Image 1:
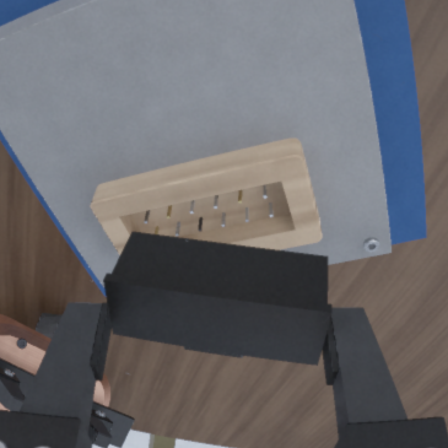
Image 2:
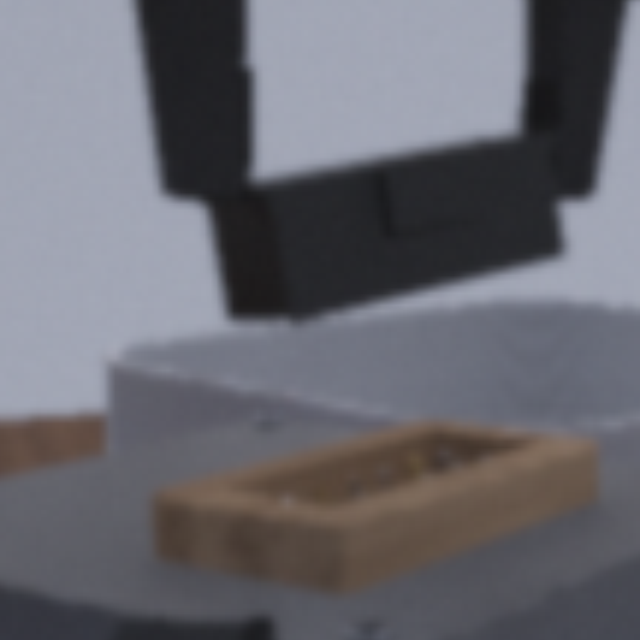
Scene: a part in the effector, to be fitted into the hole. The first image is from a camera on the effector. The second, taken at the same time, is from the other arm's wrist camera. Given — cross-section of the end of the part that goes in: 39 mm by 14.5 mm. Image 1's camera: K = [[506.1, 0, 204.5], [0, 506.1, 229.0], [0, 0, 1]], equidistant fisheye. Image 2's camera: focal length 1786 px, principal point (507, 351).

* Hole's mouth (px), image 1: (207, 223)
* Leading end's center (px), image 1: (227, 270)
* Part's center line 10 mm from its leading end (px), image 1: (218, 305)
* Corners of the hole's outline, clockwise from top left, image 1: (119, 216), (281, 181), (295, 229), (143, 259)
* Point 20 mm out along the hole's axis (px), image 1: (201, 287)
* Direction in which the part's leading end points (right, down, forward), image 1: [0.19, -0.60, 0.77]
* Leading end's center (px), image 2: (402, 288)
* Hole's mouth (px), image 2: (390, 464)
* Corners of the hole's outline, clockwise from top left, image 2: (222, 488), (436, 429), (538, 443), (333, 507)
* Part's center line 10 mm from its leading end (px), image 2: (388, 204)
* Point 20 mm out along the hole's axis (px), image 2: (388, 291)
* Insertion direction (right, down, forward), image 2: [0.00, 0.99, 0.15]
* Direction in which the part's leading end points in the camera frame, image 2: [0.15, 0.98, 0.16]
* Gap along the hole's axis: 19.4 mm
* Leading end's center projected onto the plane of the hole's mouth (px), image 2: (403, 451)
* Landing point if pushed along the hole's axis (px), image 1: (230, 208)
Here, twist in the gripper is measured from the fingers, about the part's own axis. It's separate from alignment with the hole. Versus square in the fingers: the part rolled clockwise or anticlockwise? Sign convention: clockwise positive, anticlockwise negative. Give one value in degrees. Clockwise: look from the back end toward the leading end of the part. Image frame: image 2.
0
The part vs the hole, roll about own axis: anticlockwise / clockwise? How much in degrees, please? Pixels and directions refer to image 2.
18 degrees clockwise
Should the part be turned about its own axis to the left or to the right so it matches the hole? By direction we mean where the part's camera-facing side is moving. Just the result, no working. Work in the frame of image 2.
Right
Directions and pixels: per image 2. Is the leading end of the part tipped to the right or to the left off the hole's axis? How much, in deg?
9 degrees right
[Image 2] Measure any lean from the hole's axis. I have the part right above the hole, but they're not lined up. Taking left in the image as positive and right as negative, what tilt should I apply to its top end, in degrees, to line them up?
-9°
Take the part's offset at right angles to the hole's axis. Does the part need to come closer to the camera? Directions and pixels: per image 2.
Yes.
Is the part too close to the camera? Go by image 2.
No.
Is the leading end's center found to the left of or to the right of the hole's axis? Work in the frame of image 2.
Right
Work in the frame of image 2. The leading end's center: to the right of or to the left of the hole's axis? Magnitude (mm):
1.5 mm right
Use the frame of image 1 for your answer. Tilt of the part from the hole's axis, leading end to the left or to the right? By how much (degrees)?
8 degrees right
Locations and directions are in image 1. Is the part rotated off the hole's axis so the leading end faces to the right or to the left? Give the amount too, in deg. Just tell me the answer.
8 degrees right
